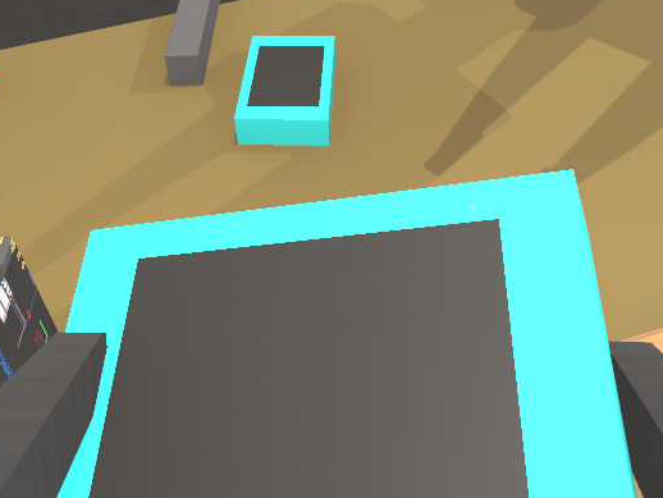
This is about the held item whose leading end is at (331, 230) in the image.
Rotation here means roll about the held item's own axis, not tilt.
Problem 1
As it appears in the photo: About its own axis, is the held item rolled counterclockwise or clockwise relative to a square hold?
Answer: Counterclockwise
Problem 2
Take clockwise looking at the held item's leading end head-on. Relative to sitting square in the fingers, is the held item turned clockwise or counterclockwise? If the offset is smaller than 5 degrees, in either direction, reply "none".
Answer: Clockwise
